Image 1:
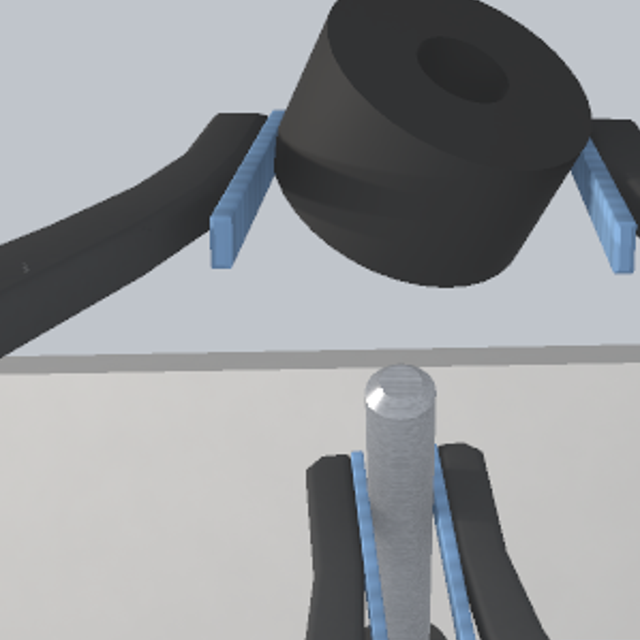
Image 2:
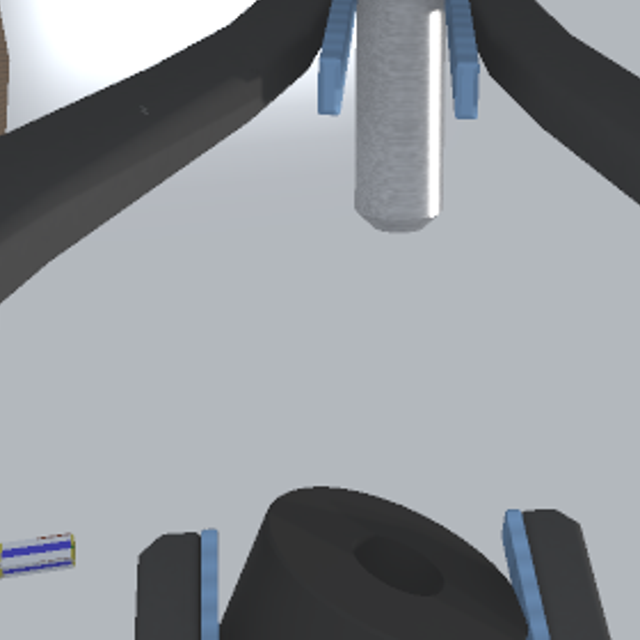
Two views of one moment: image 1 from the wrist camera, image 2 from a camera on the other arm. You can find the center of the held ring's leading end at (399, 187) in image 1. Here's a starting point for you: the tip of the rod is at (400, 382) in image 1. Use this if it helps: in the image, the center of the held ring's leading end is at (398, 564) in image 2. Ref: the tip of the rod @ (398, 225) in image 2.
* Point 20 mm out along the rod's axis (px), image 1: (400, 255)
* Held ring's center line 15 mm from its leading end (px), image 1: (461, 71)
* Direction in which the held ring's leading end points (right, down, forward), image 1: [-0.40, 0.73, 0.55]
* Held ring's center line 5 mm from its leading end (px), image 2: (377, 614)
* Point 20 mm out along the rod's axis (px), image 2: (396, 437)
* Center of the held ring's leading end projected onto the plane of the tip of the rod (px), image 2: (402, 231)
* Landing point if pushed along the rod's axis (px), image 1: (399, 395)
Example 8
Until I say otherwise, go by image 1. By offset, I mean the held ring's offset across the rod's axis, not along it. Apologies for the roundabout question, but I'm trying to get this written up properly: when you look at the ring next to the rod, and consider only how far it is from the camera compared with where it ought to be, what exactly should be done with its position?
Move it farther from the camera
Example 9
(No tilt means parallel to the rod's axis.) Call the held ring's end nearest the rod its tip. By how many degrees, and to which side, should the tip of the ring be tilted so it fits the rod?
22° to the right
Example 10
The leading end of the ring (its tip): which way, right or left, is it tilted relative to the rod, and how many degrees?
Left, 22°
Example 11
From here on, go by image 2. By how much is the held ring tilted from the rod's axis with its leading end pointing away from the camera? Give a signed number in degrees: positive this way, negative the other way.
2
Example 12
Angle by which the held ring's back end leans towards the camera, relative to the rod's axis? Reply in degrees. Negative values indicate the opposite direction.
2
